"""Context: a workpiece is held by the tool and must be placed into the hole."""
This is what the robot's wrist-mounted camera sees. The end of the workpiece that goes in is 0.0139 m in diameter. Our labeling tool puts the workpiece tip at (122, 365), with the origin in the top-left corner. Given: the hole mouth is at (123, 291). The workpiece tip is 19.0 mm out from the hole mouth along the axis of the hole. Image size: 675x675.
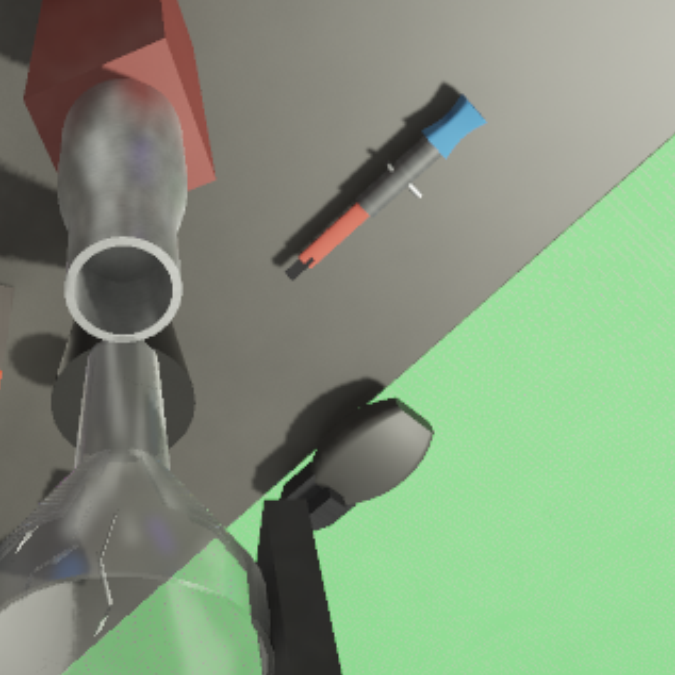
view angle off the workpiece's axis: 38°
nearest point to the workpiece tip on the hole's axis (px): (123, 351)
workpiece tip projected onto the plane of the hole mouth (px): (122, 304)
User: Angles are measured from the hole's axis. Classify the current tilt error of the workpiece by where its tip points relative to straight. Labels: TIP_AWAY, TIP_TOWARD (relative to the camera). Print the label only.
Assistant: TIP_TOWARD
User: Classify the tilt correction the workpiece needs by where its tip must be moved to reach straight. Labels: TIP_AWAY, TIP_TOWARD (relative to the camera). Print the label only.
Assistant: TIP_AWAY
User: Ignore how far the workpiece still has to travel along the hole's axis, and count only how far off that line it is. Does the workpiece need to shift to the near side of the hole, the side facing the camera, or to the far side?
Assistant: near
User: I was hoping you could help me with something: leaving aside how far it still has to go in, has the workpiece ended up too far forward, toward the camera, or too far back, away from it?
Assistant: back
